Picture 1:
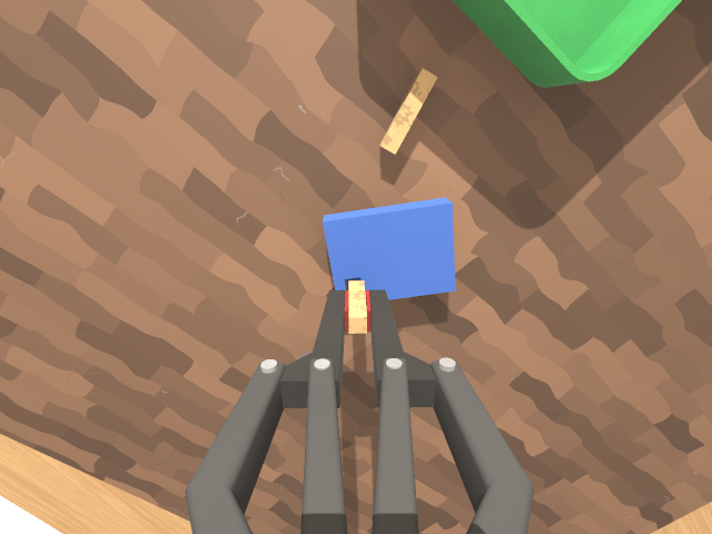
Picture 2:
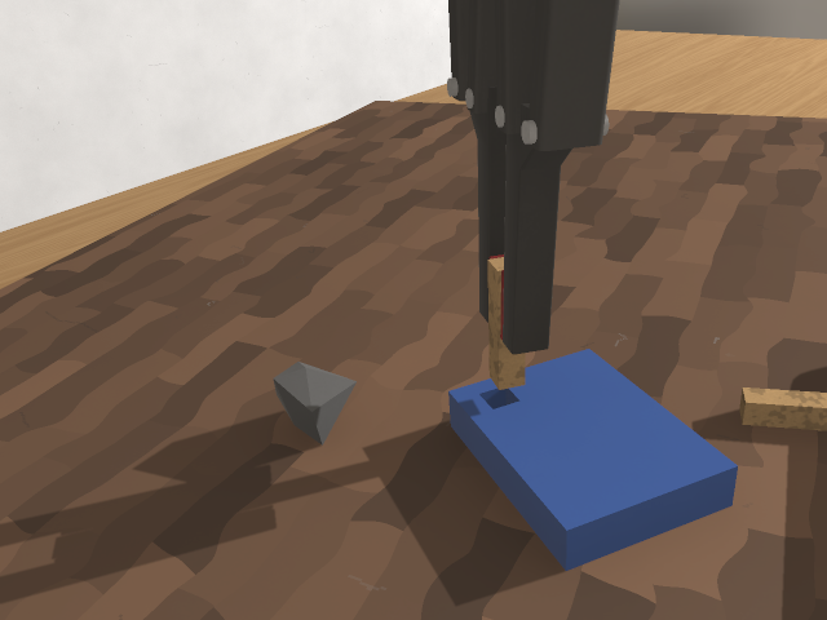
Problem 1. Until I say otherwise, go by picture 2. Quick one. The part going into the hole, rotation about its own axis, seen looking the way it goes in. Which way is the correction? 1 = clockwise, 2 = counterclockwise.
2

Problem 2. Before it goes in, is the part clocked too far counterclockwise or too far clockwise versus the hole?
clockwise

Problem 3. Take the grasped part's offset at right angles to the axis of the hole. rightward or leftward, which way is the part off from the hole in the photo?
rightward

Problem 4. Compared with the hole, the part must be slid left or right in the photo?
Left
